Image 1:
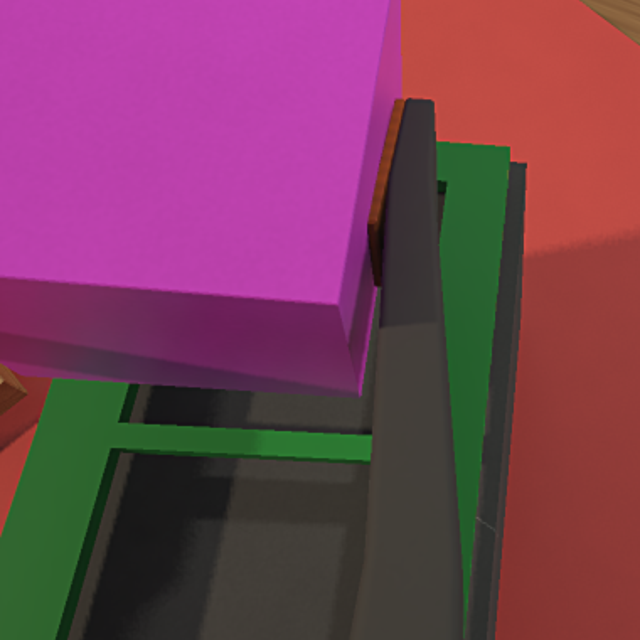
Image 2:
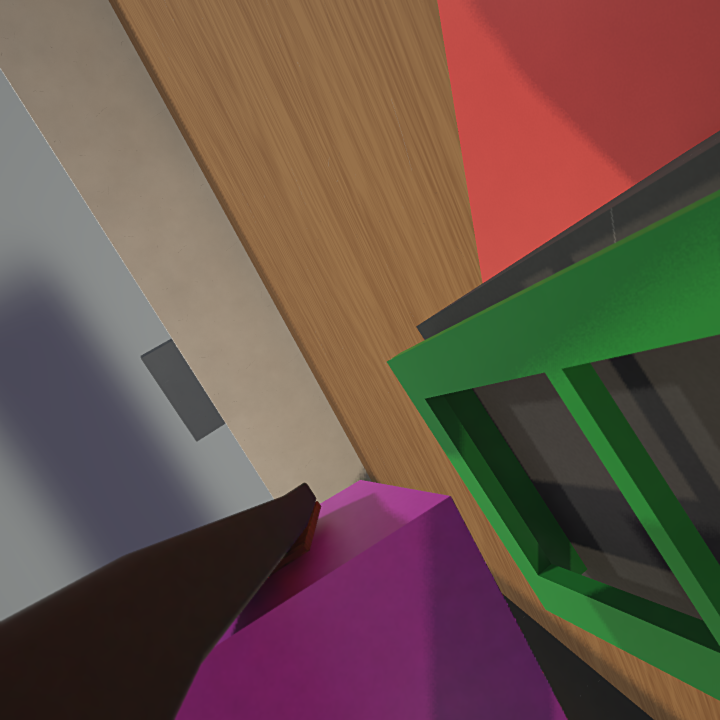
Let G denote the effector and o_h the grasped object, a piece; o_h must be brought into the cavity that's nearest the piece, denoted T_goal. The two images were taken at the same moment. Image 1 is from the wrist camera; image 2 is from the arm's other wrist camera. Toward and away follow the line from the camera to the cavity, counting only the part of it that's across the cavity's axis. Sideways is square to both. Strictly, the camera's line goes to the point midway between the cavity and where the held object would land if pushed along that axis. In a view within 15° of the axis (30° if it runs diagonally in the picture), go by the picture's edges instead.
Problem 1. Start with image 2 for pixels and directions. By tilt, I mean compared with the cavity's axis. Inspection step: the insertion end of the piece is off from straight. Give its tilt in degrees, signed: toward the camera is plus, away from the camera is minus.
-4°

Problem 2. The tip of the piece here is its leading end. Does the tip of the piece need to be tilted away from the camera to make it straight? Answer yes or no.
no

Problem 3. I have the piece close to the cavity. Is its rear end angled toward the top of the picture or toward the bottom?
Top
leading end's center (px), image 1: (231, 237)
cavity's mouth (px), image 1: (296, 291)
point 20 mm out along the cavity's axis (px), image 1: (270, 249)
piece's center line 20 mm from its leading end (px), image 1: (206, 185)
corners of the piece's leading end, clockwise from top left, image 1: (115, 91), (402, 123), (360, 398), (22, 376)
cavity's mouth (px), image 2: (540, 497)
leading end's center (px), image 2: (457, 604)
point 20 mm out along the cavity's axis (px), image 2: (459, 565)
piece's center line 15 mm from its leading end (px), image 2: (385, 656)
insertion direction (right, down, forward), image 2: [0.81, -0.52, 0.28]
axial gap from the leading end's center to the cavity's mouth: 24.1 mm
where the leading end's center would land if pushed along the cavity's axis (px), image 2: (555, 520)
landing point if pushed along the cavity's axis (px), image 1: (267, 289)

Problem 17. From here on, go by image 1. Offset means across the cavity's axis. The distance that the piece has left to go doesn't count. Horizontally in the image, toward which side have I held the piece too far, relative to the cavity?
The left.
